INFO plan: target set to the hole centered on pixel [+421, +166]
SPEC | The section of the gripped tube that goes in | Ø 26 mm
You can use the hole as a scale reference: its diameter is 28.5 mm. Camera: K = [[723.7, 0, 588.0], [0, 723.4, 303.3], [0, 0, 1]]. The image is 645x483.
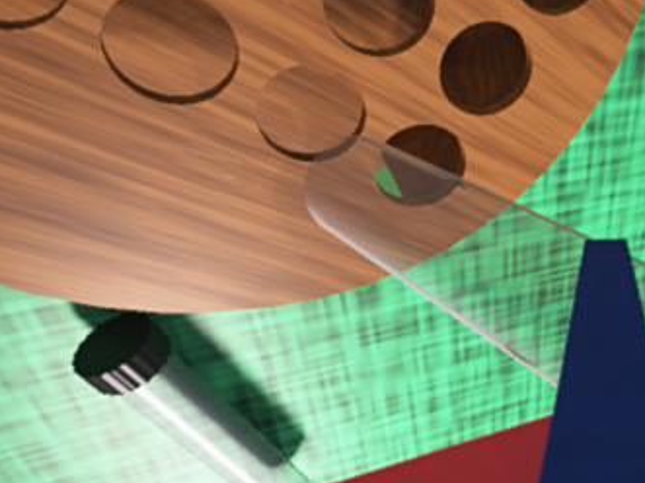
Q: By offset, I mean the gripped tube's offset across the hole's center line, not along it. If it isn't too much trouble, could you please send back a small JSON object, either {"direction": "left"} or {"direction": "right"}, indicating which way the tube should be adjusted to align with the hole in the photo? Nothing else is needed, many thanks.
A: {"direction": "right"}
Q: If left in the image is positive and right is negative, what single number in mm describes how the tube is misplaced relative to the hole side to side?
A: +19 mm
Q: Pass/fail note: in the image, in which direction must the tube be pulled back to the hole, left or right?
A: Right
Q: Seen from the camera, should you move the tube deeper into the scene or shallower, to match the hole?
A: Deeper
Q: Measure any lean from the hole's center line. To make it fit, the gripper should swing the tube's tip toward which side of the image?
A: Right
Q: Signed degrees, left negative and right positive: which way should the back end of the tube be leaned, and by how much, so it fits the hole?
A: -19°
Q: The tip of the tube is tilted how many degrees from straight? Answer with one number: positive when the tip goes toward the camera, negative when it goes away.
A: -8°
